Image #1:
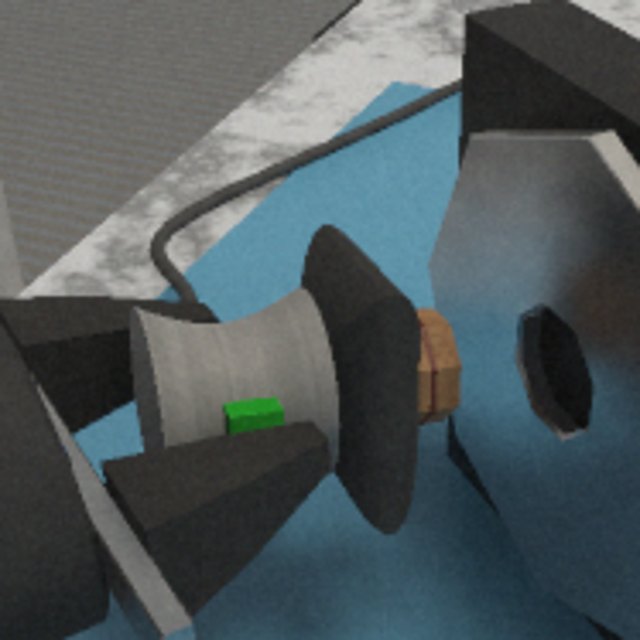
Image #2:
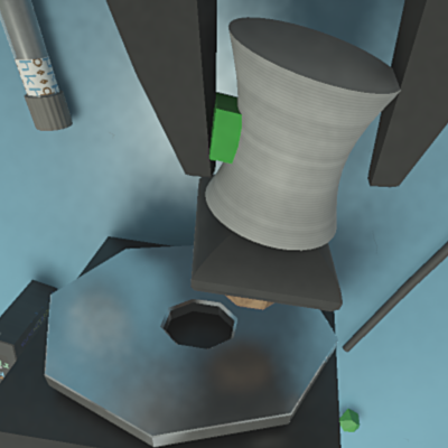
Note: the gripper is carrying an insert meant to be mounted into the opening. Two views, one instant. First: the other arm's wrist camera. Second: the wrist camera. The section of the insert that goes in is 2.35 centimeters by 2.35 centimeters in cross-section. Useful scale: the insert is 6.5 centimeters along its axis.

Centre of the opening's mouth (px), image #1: (552, 372)
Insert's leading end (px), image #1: (441, 364)
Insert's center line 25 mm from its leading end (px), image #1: (333, 379)
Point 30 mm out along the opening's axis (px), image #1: (429, 411)
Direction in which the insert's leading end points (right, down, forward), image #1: [0.95, -0.14, 0.28]
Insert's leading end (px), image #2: (249, 286)
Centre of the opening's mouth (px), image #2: (199, 322)
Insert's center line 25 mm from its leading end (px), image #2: (268, 222)
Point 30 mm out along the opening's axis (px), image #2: (200, 251)
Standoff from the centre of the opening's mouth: 17 mm
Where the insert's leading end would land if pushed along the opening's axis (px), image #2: (244, 323)
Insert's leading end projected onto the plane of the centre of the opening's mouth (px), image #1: (508, 343)
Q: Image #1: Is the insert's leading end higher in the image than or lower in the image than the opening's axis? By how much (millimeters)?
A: Higher, 9 mm
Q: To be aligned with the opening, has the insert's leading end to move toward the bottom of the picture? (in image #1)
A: Yes
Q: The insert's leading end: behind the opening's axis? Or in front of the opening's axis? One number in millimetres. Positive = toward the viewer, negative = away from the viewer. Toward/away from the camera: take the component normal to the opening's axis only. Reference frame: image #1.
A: -16
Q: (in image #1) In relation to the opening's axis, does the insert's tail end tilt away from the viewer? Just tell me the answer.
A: Yes
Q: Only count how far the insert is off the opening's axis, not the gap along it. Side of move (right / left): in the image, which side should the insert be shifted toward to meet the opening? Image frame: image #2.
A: Left
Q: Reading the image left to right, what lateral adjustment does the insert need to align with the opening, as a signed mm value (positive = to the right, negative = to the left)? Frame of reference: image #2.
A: -18 mm
